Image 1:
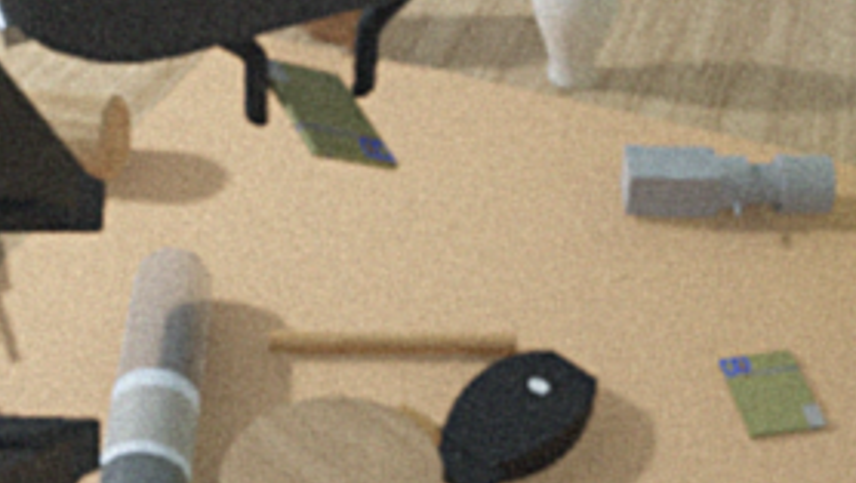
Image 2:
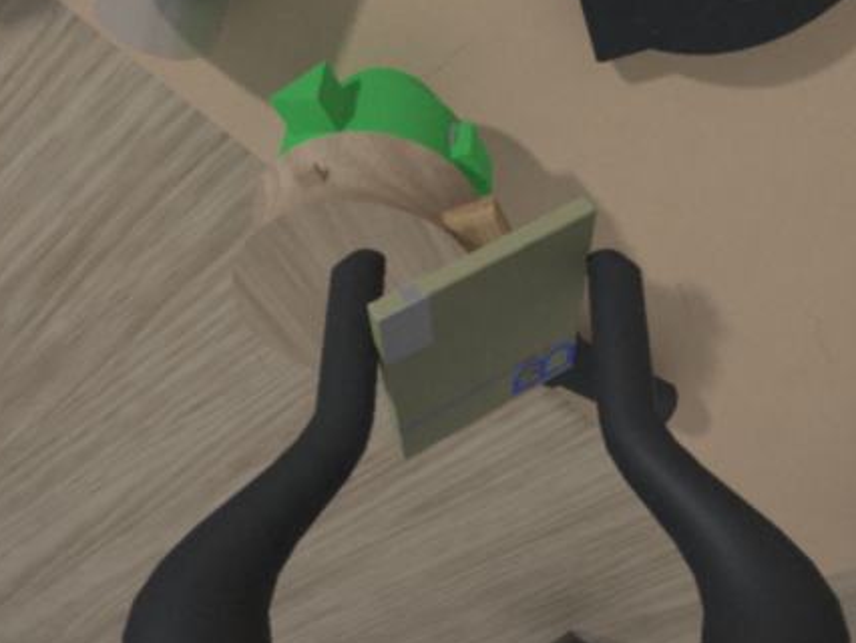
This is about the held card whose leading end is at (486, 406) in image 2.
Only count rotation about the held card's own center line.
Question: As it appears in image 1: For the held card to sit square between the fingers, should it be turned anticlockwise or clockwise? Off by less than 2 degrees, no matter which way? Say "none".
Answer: Anticlockwise

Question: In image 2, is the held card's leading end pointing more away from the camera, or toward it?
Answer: Away

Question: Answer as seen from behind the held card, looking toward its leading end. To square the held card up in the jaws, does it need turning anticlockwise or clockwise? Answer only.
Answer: Clockwise
